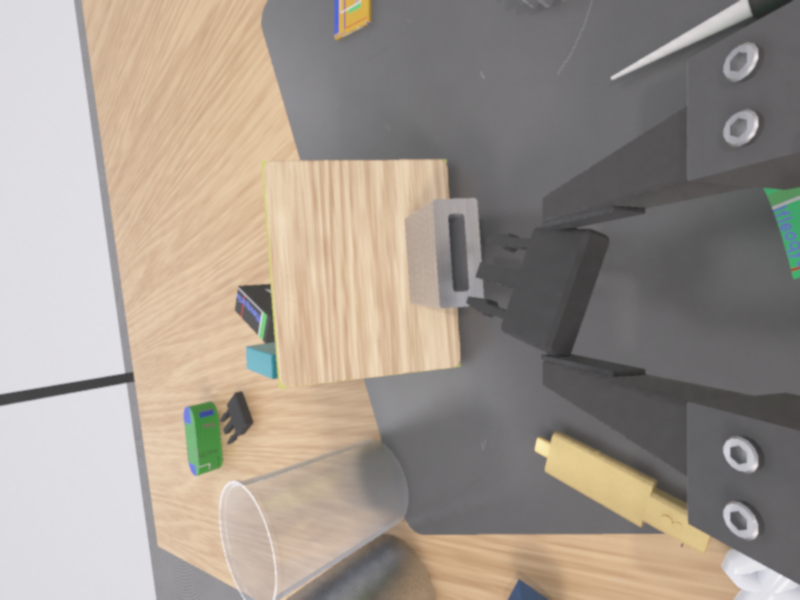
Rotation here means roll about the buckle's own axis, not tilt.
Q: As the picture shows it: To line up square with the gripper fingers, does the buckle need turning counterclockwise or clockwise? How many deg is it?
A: Counterclockwise, 16 deg

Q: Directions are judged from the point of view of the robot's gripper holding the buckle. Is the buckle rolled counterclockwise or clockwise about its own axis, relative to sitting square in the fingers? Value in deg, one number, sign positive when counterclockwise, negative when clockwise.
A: -16

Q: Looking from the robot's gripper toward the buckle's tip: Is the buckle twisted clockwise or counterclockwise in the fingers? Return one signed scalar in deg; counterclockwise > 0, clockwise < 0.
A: -16
